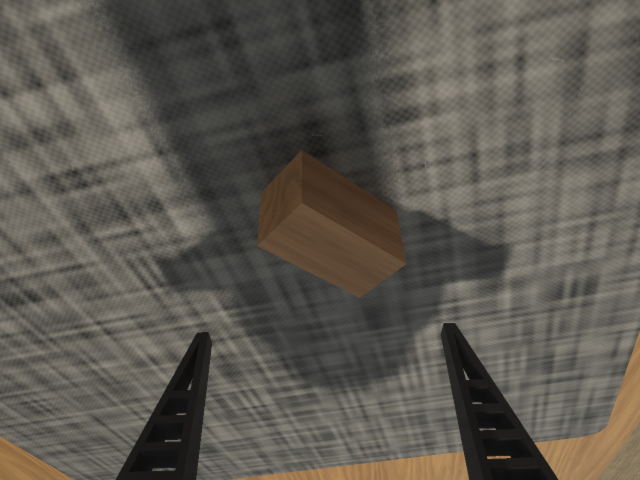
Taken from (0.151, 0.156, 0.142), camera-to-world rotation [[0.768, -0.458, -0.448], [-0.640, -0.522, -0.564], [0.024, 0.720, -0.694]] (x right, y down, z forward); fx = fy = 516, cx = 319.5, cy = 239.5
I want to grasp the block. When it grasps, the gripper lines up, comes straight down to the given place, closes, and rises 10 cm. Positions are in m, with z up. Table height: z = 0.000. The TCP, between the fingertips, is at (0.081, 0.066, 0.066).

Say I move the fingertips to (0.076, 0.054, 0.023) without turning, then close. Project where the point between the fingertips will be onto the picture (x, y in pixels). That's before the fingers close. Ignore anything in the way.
(334, 246)

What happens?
It's held firmly, and lifts cleanly.

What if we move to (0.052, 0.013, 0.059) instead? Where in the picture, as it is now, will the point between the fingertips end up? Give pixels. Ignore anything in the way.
(357, 411)

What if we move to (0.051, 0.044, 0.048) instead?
(298, 348)

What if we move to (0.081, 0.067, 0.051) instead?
(321, 287)

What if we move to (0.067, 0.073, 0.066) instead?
(267, 341)

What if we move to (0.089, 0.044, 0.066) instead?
(398, 353)

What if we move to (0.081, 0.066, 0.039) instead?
(323, 258)

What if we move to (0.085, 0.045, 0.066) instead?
(383, 358)

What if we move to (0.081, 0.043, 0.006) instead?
(359, 222)
